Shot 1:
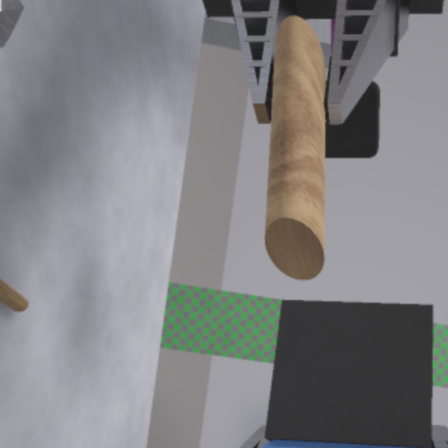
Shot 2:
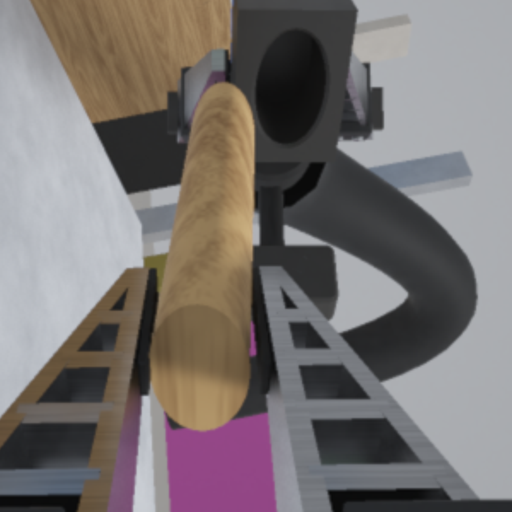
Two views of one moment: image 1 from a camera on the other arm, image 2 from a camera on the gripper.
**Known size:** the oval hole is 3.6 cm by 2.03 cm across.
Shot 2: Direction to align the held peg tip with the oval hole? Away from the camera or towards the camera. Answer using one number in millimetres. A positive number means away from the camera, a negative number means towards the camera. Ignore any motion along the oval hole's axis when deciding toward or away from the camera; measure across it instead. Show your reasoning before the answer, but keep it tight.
Shot 2: leading end at [222, 140], oval hole at [290, 92]
Shot 1: leading end at [295, 252], oval hole at [361, 343]
Let g be the gap along the axis, d the offset away from shot 2's camera, and s the offset to the right in shot 2
s ≈ -19.8 mm
In shot 2 it looks 6.8 mm out along the axis: 0.46 g + 0.88 d + 0.11 s = 6.8
In shot 1 it looks 24.3 mm out along the axis: 0.93 g + 0.36 d - 0.04 s = 24.3
Solving: g = 26.7 mm, d = -3.8 mm
Final answer: 3.8
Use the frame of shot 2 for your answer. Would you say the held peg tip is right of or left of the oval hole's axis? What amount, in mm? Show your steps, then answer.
Leading end at [222, 140], oval hole at [290, 92]
Gap along the axis ≈ 26.5 mm
Pushed straight in, it lands at [220, 92]
Its miss has a component of 69.3 px left
Scale that way ≈ 3.5 px/mm
Offset = 69.3 / 3.5 = 19.8 mm
Final answer: 19.8 mm left
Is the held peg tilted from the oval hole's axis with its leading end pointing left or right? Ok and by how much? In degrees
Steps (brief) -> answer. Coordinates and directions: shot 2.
Leading end at [222, 140]
50 mm back along its center line: [208, 280]
If it were straight, that would be at [230, 280]
The difference has a component of 21.1 px left
At about 5.4 px/mm, that's 21.1 / 5.4 = 3.9 mm
Its rear end leans asin(3.9 / 50) = 4° that way, so its leading end points right
Final answer: 4° right
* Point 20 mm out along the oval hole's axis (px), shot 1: [365, 275]
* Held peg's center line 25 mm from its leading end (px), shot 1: [297, 179]
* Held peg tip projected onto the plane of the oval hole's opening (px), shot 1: [285, 340]
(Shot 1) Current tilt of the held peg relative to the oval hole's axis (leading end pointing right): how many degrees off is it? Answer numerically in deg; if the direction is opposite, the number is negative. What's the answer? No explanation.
5
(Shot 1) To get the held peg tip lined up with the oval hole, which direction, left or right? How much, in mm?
19.9 mm right
